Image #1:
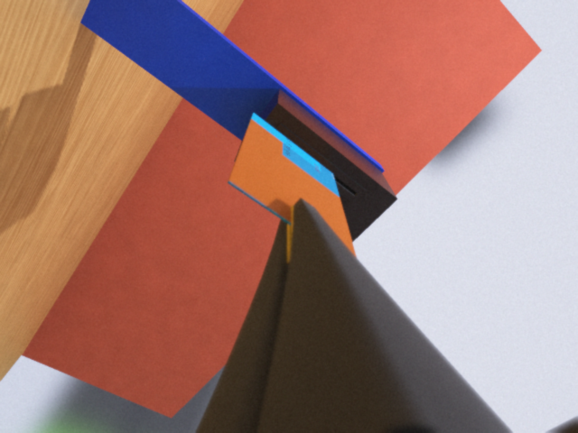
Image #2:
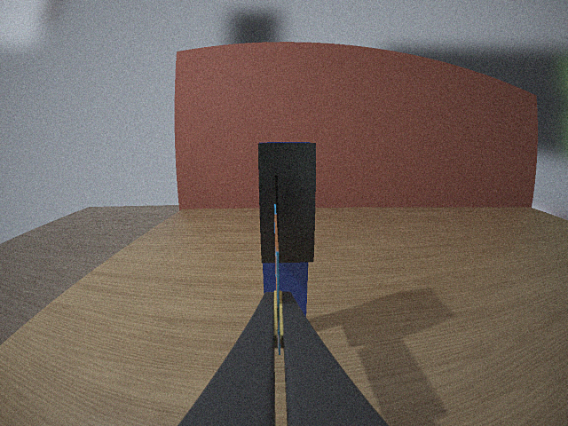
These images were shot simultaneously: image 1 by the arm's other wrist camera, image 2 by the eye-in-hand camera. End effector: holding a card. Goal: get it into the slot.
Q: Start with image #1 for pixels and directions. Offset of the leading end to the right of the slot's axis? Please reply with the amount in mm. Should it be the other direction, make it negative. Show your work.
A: Leading end at (294, 145), slot at (319, 166)
Gap along the axis ≈ 1.5 mm
Pushed straight in, it lands at (294, 144)
Its miss has a component of 21.6 px to the left
Scale that way ≈ 1.84 px/mm
Offset = 21.6 / 1.84 = 11.7 mm
So: -11.7

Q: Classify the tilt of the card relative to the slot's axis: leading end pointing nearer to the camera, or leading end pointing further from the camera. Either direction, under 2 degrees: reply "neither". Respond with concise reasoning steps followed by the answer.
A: If it were straight, the card would be seen about 18° from end-on
It's seen about 18° from end-on
Its tail end leans 18 - 18 = 0°
So: neither

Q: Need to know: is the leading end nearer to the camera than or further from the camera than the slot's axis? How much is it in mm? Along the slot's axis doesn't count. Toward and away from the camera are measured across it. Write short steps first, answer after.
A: Image #1: leading end at (294, 145), slot at (319, 166)
Image #2: leading end at (275, 240), slot at (277, 214)
Let g be the gap along the axis, d the offset away from image #1's camera, and s the offset to the right in image #1
s ≈ -11.7 mm
In image #1 it looks -14.3 mm out along the axis: 0.37 g + 0.93 d + 0.07 s = -14.3
In image #2 it looks 18.8 mm out along the axis: 0.25 g - 0.7 d - 0.67 s = 18.8
Solving: g = 1.5 mm, d = -15.1 mm
So: nearer, 15.1 mm

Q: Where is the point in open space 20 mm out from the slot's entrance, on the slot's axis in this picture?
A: (322, 181)

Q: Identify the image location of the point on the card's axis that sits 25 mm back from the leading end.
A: (295, 161)

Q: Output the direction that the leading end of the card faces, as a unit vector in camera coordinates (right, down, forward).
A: [0.00, -0.49, 0.87]

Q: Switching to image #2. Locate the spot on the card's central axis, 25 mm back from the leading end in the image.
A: (276, 254)

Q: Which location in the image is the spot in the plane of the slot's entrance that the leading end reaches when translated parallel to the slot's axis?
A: (275, 239)
